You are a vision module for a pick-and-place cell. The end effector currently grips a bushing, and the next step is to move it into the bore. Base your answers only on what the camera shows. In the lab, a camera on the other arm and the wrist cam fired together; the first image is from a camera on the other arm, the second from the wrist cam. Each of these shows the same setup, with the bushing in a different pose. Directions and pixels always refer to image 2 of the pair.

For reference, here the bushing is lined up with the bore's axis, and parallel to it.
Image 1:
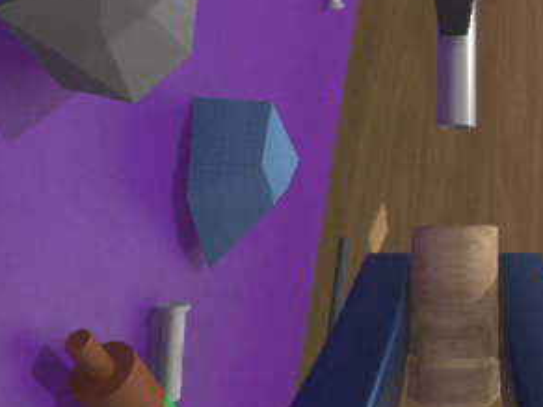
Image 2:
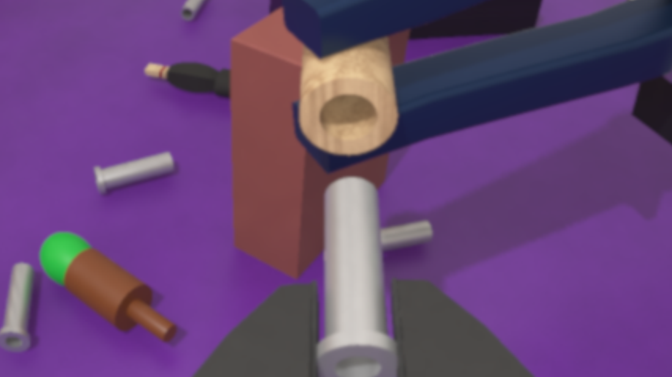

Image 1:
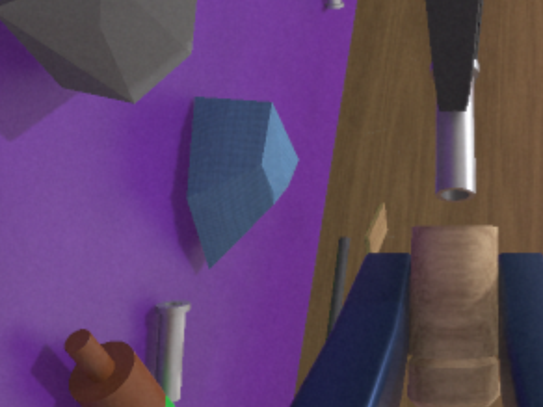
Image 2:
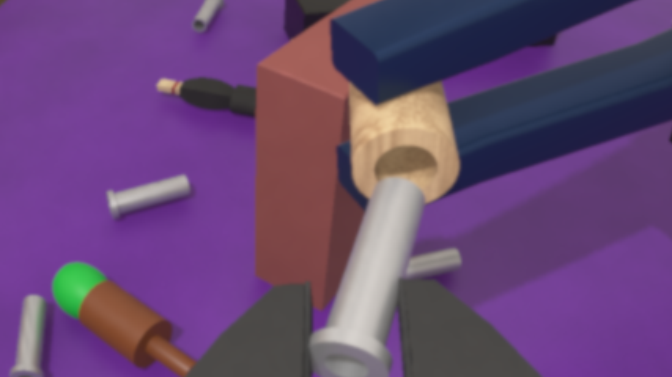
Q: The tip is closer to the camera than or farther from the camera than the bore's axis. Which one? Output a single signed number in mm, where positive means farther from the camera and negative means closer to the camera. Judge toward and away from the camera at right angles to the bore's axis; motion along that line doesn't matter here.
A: 0

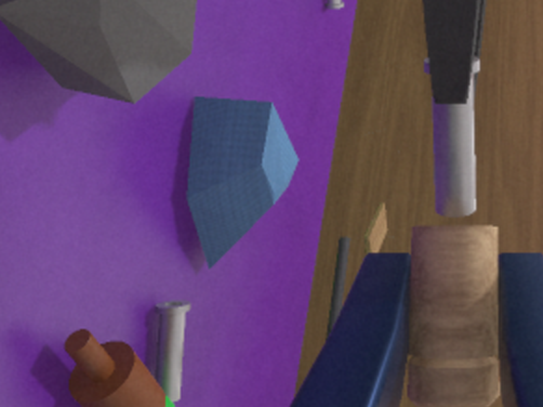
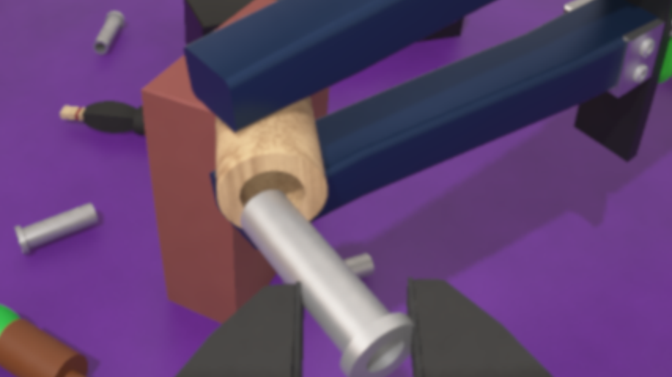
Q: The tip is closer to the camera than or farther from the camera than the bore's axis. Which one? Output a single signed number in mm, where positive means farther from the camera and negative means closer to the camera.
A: 0
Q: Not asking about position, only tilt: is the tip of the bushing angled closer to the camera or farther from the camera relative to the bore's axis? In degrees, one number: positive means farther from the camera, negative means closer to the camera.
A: -0.2

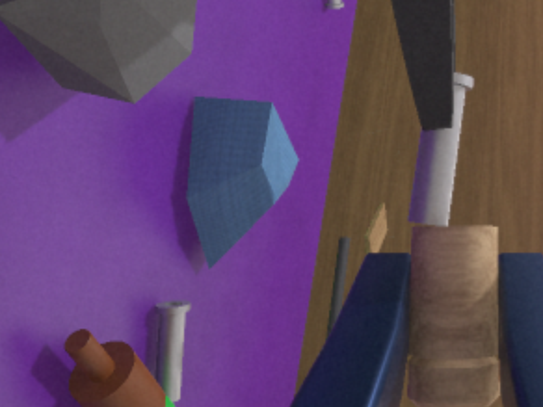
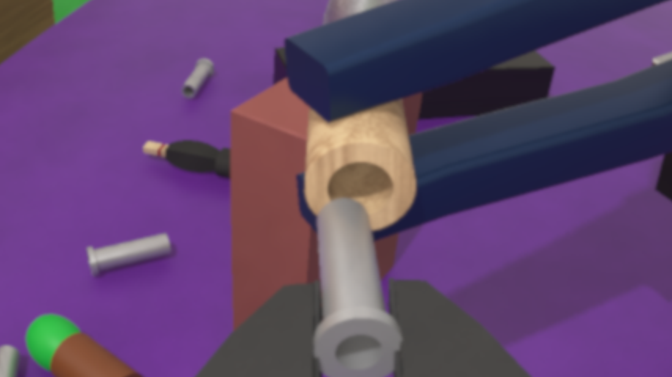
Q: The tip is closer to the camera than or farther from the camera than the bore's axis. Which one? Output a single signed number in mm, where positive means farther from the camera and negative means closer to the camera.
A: 5
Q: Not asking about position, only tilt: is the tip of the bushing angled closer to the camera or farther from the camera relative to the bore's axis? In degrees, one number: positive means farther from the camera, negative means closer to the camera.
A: 7.3

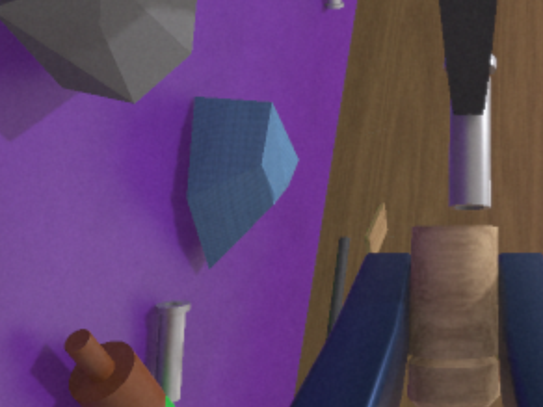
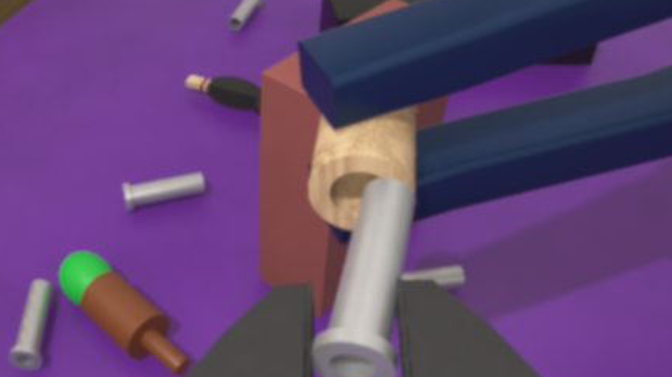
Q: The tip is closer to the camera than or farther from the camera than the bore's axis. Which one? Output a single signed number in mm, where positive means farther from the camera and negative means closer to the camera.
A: -3
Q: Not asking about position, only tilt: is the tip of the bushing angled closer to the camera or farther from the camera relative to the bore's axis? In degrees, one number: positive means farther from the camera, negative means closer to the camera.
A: -0.3

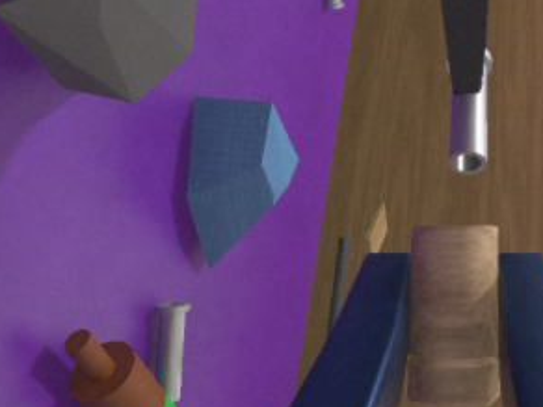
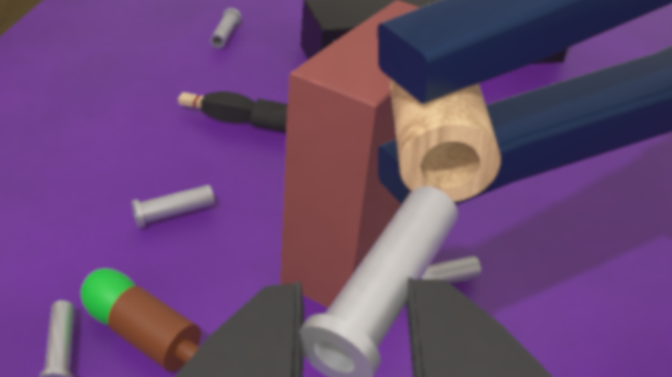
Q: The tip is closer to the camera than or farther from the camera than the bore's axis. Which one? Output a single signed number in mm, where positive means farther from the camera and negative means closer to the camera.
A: -3
